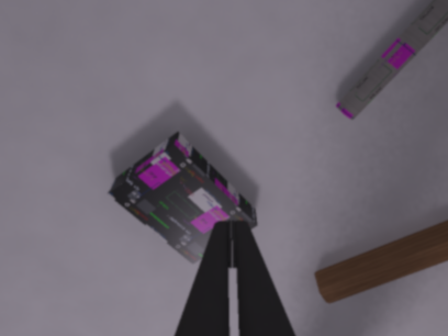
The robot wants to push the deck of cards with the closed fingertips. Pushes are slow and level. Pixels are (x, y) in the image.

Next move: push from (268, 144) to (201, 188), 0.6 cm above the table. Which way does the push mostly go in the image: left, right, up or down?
left

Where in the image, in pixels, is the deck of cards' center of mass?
(185, 202)

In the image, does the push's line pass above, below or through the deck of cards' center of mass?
Through it

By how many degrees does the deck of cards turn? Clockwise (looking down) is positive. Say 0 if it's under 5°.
0
